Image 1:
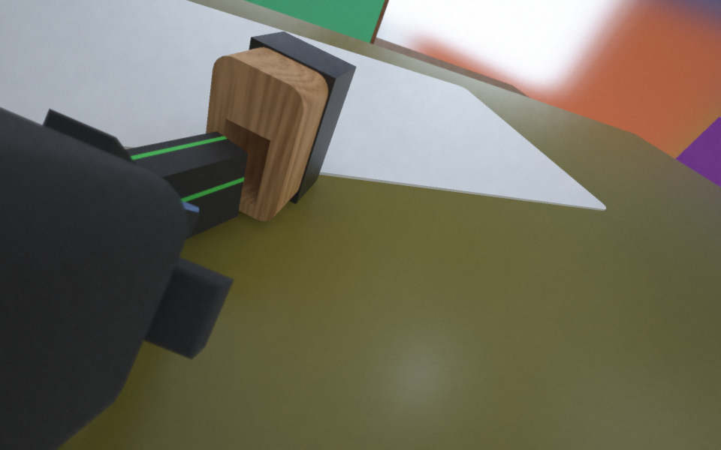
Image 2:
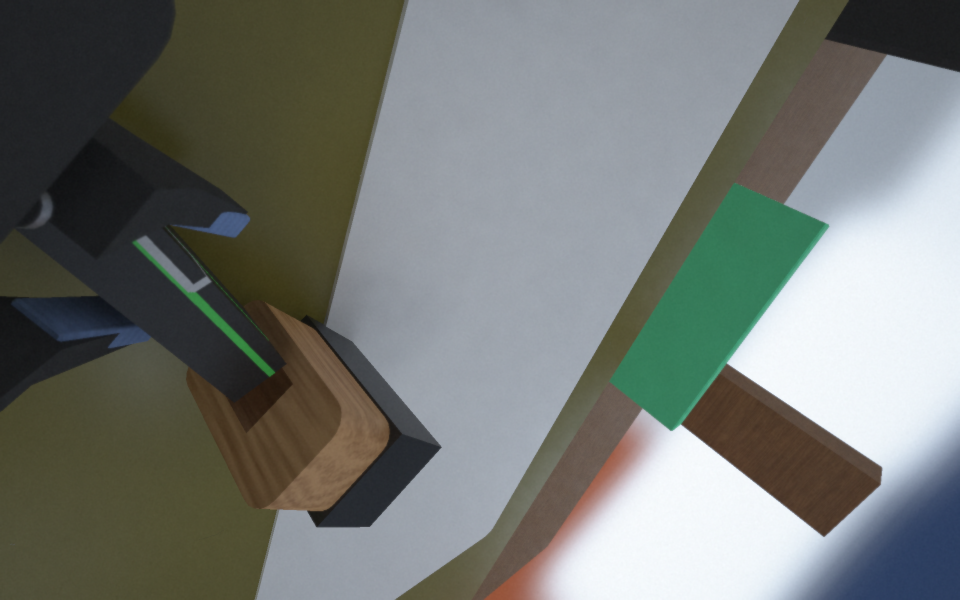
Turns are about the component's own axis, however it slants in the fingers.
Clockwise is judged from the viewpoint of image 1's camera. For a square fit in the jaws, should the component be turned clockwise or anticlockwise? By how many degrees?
clockwise, 2°
